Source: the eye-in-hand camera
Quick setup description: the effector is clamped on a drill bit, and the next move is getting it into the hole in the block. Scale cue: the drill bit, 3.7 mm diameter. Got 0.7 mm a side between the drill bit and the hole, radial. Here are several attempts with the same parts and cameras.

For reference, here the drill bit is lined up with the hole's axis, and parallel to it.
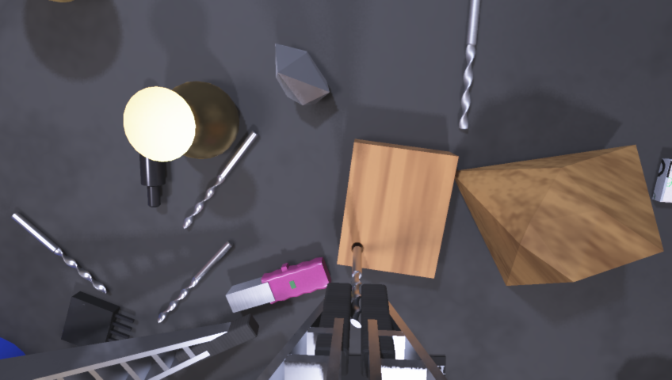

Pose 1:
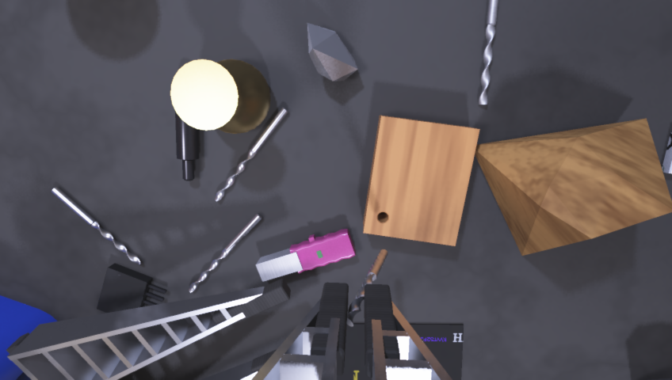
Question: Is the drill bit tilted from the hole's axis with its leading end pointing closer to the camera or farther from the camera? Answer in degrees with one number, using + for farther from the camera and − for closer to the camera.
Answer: 4
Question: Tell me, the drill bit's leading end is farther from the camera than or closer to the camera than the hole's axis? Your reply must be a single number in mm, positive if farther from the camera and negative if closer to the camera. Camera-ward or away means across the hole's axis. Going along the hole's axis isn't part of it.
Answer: 10.8
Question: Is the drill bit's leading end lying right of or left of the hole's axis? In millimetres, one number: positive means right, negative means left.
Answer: -2.3
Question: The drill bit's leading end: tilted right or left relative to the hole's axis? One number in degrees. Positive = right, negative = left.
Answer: 13

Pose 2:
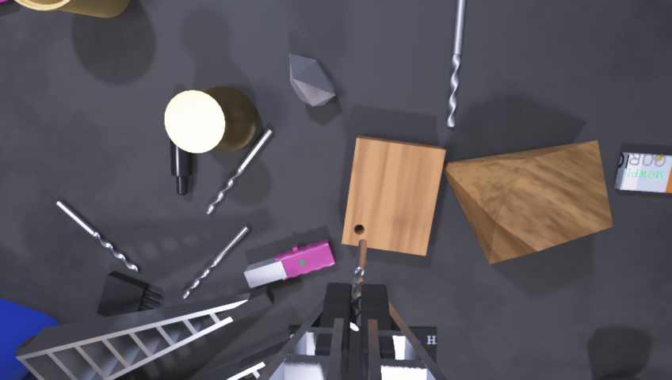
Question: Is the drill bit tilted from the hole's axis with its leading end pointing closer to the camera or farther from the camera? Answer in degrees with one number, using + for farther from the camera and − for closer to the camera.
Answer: -5
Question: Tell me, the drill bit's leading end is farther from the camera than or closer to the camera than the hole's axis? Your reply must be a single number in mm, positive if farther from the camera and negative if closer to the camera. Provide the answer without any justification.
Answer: -3.6
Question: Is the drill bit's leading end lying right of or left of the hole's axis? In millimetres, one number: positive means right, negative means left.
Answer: 1.6
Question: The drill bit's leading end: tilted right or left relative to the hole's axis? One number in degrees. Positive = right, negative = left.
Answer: 3

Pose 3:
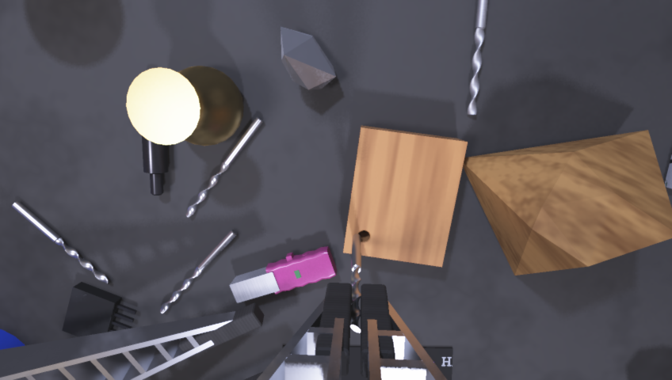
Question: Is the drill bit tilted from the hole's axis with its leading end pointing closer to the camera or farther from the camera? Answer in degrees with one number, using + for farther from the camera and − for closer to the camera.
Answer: -7
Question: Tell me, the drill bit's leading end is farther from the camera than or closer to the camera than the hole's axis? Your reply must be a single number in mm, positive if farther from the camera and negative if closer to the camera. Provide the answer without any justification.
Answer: 0.4
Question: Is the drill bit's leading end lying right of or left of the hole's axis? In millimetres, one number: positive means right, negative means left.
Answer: -3.2
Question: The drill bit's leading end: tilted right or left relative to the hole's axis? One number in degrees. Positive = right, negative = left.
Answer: 0
